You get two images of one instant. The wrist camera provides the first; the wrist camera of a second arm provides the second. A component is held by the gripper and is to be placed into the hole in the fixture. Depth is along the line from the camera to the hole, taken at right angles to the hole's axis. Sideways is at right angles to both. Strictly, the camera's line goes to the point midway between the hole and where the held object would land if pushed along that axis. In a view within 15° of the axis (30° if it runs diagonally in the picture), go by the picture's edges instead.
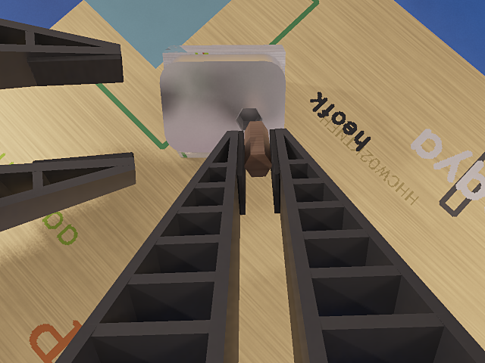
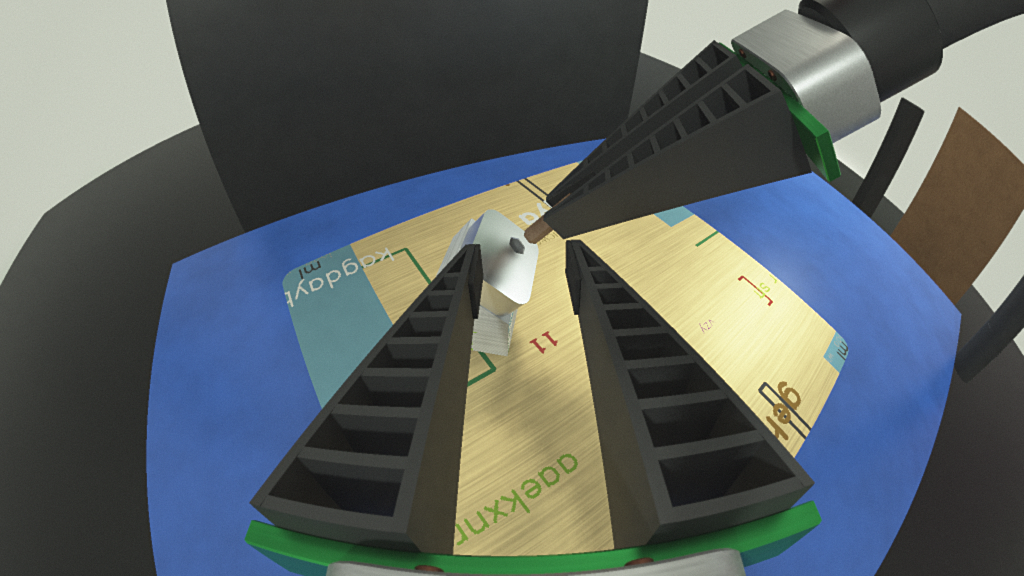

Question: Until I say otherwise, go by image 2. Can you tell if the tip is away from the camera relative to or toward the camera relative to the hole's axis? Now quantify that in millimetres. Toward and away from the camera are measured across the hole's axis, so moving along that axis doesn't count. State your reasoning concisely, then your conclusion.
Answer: Image 2: tip at [530, 237], hole at [517, 245]
Image 1: tip at [256, 130], hole at [249, 120]
Let g be the gap along the axis, d the offset away from image 2's camera, and s the offset downward in image 2
s ≈ 0.9 mm
In image 2 it looks 8.7 mm out along the axis: 0.81 g + 0.58 d = 8.7
In image 1 it looks 2.9 mm across the axis (right is positive): 0.91 d - 0.41 s = 2.9
Solving: g = 8.2 mm, d = 3.6 mm
=> Away, 3.6 mm
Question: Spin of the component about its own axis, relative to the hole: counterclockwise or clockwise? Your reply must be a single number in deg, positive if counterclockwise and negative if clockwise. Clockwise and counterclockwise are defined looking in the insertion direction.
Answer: 3
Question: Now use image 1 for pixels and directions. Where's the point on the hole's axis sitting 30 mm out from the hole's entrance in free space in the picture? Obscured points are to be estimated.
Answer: [249, 144]
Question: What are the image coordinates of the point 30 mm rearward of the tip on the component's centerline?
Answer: [257, 157]
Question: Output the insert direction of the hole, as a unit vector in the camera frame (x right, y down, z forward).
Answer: [0.01, -0.44, 0.90]
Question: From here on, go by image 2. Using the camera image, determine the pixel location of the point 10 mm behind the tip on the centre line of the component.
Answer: [541, 227]
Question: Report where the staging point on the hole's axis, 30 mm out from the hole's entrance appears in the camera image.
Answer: [552, 216]
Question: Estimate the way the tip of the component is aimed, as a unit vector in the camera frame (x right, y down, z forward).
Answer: [-0.62, 0.45, 0.65]
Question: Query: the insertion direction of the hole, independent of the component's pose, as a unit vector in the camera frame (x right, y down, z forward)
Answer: [-0.62, 0.45, 0.65]
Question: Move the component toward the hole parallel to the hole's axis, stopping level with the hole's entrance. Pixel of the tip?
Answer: [521, 244]
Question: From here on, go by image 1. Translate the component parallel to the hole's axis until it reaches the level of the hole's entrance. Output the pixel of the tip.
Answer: [255, 124]
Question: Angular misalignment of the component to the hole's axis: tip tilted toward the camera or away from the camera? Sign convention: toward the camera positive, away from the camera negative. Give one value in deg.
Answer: 0
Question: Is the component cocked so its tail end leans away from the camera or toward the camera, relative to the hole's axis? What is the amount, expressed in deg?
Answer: 0°
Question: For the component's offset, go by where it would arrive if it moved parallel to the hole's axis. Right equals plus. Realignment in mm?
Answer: -2.8 mm
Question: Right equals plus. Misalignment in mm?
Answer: 2.8 mm
